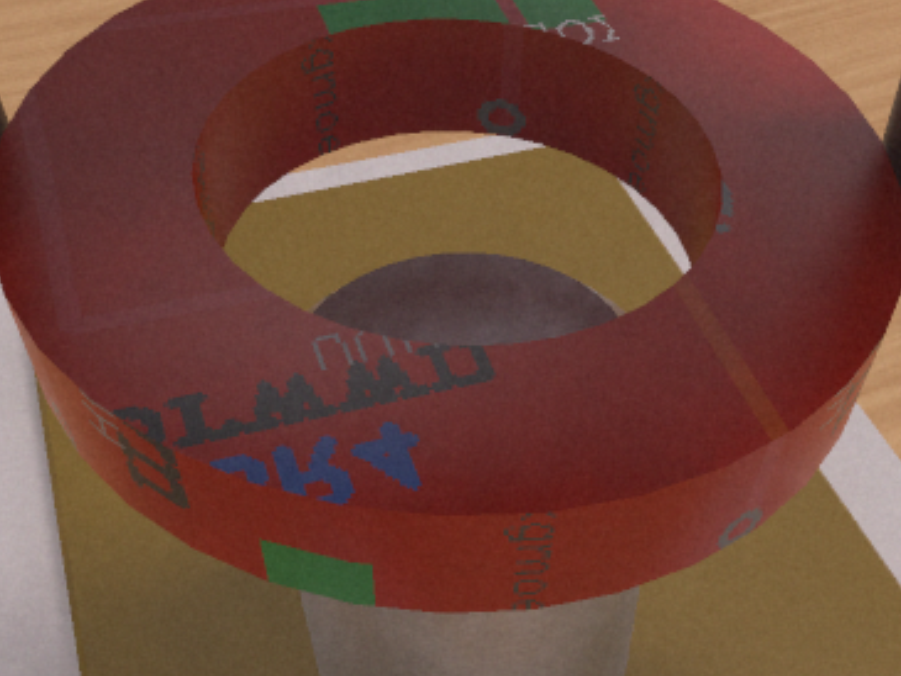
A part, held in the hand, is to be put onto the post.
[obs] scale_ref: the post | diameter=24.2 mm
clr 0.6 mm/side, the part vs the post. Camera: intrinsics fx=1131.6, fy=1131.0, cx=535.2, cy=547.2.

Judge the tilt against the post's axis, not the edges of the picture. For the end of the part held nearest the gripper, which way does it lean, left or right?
right

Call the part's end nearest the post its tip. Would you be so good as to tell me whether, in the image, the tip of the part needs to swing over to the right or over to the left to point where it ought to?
It needs to swing 2° over to the right.

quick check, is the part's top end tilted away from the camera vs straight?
no

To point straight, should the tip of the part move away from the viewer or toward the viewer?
toward

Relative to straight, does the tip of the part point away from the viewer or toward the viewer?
away
